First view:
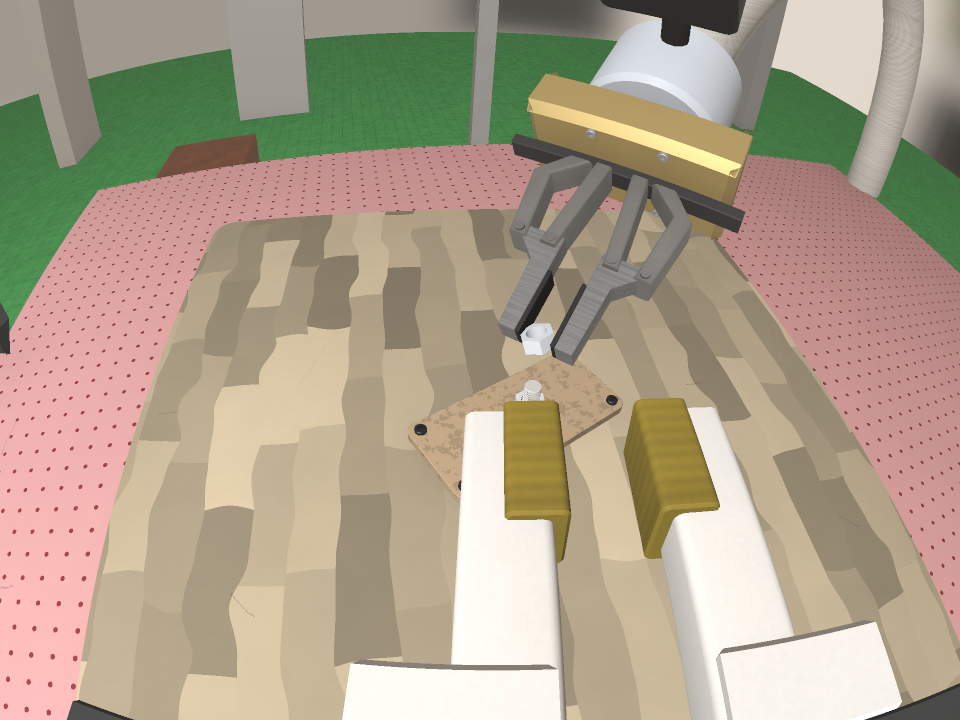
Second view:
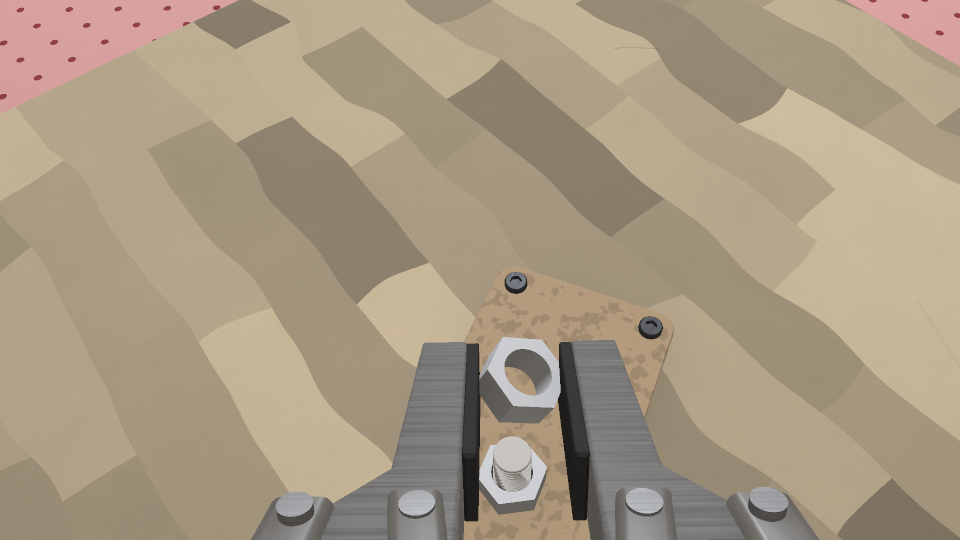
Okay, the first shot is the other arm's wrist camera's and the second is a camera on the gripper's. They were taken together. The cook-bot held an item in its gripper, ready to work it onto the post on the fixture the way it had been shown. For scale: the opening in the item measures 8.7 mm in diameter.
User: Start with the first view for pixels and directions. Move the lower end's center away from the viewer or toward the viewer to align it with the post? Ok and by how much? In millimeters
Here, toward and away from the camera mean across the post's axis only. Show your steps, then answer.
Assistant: The first view: lower end at (539,346), post at (533,385)
The second view: lower end at (513,389), post at (512,454)
Let g be the gap along the axis, d the offset away from the first view's camera, and s the offset to the right in the first view
s ≈ -0.5 mm
In the first view it looks 16.4 mm out along the axis: 0.69 g + 0.72 d = 16.4
In the second view it looks 11.0 mm out along the axis: 0.38 g - 0.86 d - 0.35 s = 11.0
Solving: g = 25.3 mm, d = -1.4 mm
Answer: Away, 1.4 mm
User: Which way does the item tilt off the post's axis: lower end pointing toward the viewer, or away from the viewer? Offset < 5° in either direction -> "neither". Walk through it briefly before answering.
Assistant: Lower end at (539,346)
10 mm back along its center line: (534,325)
If it were straight, that would be at (543,327)
The difference has a component of 1.9 px away from the viewer
At about 1.63 px/mm, that's 1.9 / 1.63 = 1.2 mm
Its back end leans asin(1.2 / 10) = 7° that way, so its lower end points toward the viewer
Answer: Toward
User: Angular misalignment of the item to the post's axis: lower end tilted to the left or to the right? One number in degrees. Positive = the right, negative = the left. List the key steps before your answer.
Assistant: Lower end at (539,346)
10 mm back along its center line: (534,325)
If it were straight, that would be at (543,327)
The difference has a component of 8.8 px to the left
At about 2.52 px/mm, that's 8.8 / 2.52 = 3.5 mm
Its back end leans asin(3.5 / 10) = 20° that way, so its lower end points to the right
Answer: 20
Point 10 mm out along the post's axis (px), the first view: (536,370)
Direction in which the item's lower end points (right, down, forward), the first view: [0.26, 0.81, 0.53]
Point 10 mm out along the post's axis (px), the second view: (512,433)
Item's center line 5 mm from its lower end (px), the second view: (524,376)
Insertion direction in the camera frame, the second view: [0.02, 0.57, 0.82]
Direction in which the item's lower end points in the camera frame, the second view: [-0.35, 0.54, 0.76]
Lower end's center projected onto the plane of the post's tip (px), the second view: (512,446)
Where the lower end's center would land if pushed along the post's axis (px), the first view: (531,388)
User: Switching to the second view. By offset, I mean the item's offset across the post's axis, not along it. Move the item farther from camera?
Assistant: No
